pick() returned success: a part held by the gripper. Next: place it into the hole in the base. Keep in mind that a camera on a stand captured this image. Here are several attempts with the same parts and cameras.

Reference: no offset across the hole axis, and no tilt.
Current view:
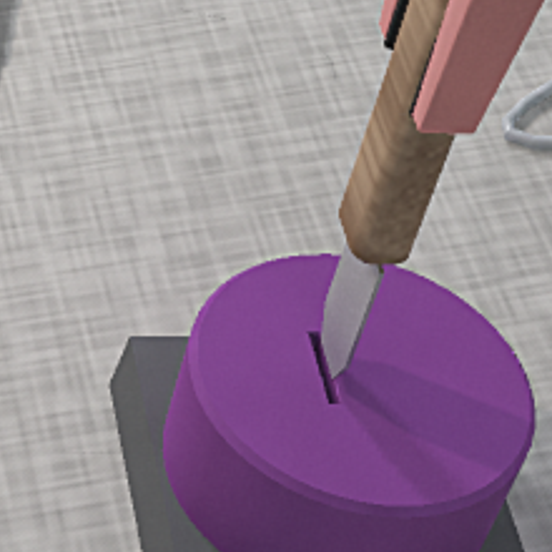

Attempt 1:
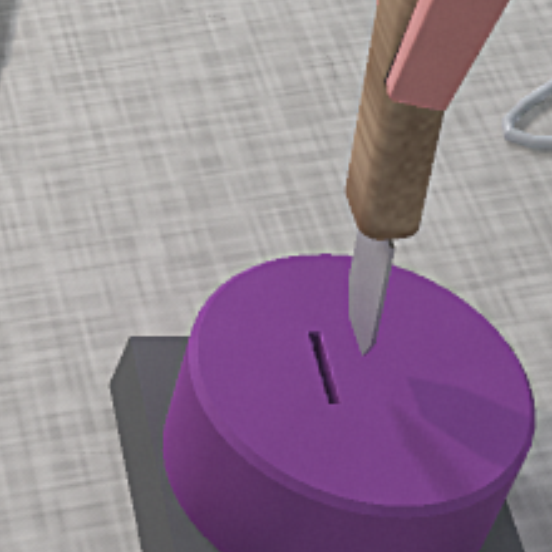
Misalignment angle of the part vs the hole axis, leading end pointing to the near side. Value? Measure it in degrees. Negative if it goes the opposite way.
-4

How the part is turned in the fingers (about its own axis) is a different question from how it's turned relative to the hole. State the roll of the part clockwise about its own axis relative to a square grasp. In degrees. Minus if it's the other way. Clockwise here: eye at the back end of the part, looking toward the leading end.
-10

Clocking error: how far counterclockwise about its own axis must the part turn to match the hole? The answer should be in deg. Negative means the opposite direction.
-1
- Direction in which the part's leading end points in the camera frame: [-0.04, 0.65, 0.76]

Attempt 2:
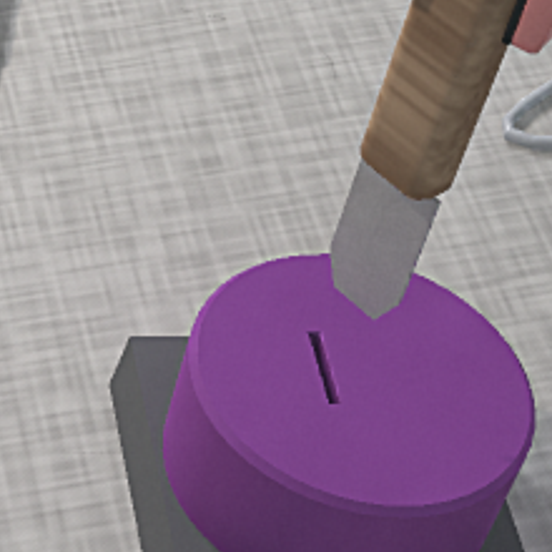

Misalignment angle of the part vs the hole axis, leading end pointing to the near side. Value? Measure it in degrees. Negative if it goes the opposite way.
-1

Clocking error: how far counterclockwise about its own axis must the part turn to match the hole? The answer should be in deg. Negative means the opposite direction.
-34
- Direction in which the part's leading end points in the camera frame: [-0.17, 0.65, 0.74]

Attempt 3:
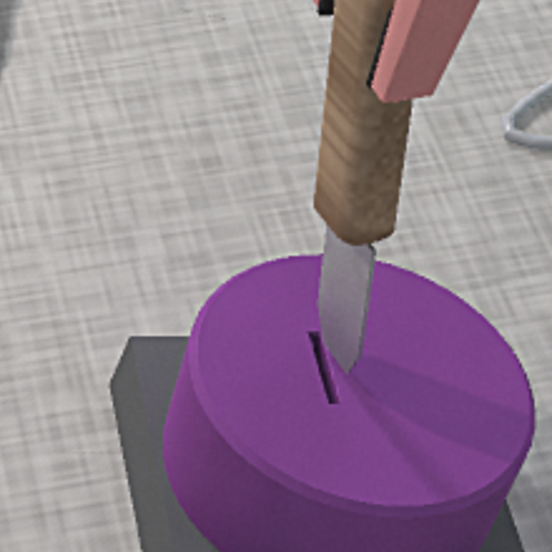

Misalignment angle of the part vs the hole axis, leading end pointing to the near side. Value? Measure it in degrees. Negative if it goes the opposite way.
3

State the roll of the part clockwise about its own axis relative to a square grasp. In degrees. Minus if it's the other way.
0

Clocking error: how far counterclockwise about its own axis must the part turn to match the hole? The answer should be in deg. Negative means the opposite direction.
-13
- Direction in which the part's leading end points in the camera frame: [-0.02, 0.74, 0.67]
